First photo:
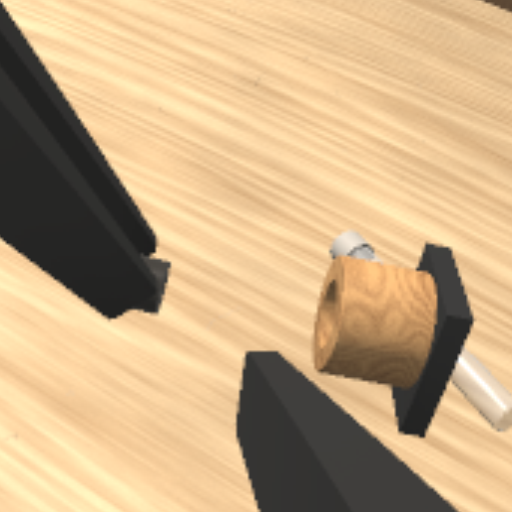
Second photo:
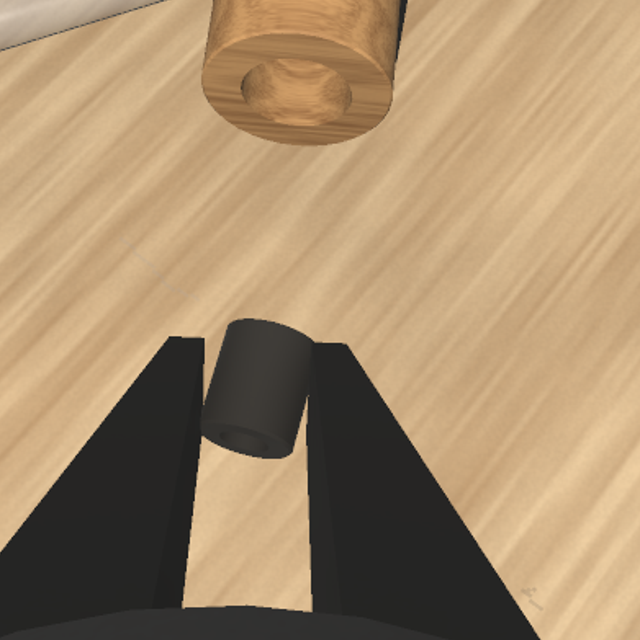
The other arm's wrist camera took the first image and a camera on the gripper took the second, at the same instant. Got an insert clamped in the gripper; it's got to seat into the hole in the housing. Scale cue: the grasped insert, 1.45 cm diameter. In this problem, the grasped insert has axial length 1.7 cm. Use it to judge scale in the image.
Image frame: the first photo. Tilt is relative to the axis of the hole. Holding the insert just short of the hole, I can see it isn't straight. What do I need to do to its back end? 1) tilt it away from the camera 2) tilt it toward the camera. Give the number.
2

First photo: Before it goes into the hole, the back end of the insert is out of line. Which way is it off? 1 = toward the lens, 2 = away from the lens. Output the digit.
2

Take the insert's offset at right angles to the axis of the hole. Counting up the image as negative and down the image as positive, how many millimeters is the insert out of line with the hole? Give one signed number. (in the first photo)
+1 mm

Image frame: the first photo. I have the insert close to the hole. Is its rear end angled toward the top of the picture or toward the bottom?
Top
